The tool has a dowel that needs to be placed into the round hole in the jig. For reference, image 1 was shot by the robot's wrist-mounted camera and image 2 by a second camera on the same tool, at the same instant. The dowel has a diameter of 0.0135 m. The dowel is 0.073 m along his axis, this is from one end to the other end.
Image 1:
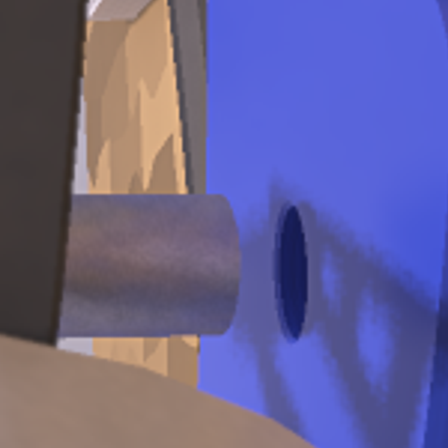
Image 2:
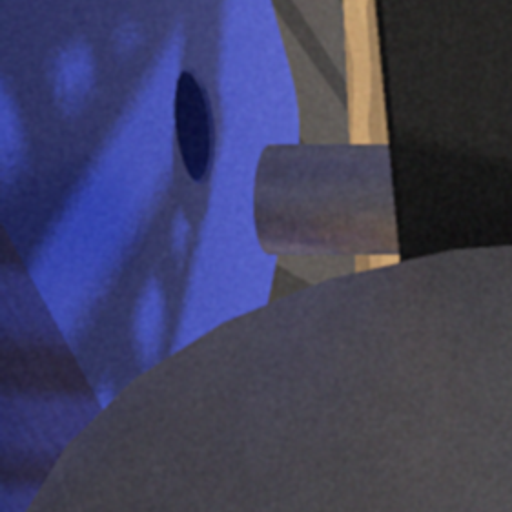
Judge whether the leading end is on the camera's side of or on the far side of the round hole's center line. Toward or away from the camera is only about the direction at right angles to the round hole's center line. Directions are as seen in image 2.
Camera's side
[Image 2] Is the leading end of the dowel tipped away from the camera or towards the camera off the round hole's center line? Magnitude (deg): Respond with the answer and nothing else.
Away, 2°
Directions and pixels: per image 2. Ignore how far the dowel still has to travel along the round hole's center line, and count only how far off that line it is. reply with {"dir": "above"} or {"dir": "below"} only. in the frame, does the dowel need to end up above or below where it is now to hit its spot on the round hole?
{"dir": "above"}
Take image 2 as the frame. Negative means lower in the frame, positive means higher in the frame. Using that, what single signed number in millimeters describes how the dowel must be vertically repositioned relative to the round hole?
+10.0 mm
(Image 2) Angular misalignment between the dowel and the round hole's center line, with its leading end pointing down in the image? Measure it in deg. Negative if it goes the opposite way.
-5
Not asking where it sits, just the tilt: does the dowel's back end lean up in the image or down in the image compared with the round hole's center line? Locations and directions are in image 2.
Down
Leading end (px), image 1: (219, 264)
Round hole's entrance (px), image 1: (289, 272)
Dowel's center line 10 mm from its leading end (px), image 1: (117, 265)
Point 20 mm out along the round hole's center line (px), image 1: (101, 278)
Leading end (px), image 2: (270, 199)
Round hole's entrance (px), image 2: (195, 125)
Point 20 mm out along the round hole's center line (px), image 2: (353, 111)
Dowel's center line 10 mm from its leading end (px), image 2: (352, 199)
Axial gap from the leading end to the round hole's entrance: 9.8 mm
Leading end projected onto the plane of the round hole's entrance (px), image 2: (189, 206)
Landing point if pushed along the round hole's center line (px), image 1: (317, 261)
